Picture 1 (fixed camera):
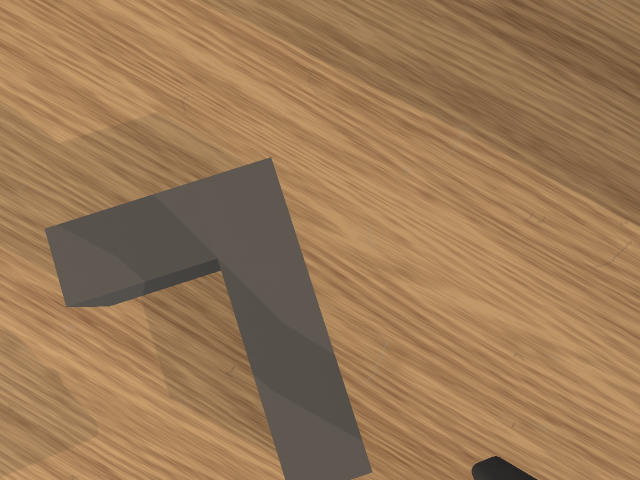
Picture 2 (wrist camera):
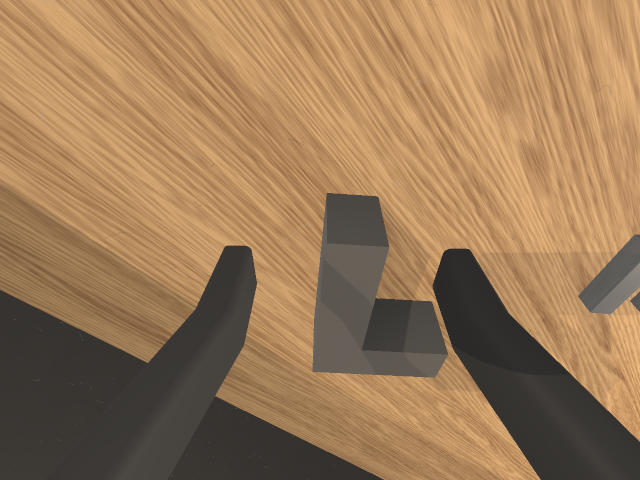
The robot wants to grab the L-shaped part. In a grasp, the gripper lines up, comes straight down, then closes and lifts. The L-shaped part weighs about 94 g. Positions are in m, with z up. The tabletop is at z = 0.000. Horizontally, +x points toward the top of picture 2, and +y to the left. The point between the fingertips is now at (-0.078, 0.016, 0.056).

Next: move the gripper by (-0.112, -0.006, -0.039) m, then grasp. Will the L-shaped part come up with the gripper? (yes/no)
no
